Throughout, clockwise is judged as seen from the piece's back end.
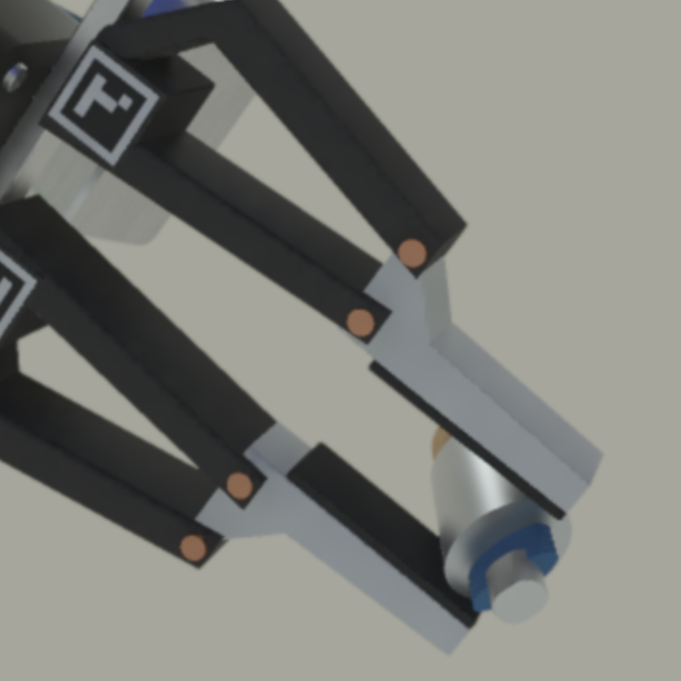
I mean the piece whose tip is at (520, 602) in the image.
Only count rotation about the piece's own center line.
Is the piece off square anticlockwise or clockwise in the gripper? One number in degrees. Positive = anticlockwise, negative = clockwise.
18
